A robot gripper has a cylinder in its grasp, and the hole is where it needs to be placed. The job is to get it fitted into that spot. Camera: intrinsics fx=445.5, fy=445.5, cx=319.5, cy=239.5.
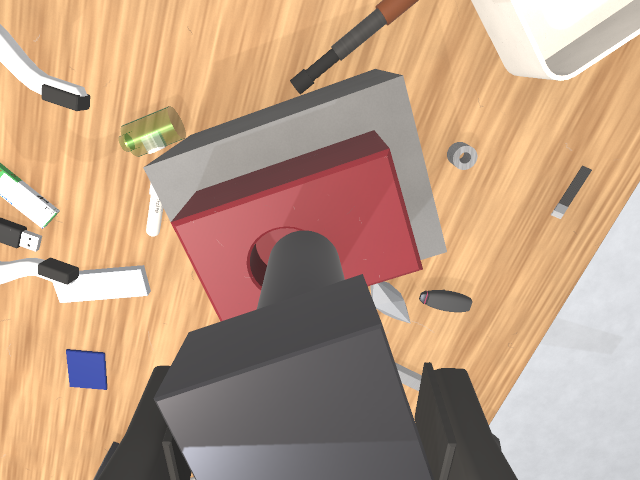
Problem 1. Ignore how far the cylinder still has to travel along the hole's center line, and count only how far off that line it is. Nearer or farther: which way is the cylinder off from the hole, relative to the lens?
Nearer
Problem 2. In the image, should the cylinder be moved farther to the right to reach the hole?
No
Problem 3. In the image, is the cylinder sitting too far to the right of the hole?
Yes
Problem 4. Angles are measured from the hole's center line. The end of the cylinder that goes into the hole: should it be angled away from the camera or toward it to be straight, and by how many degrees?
Toward the camera, 8°
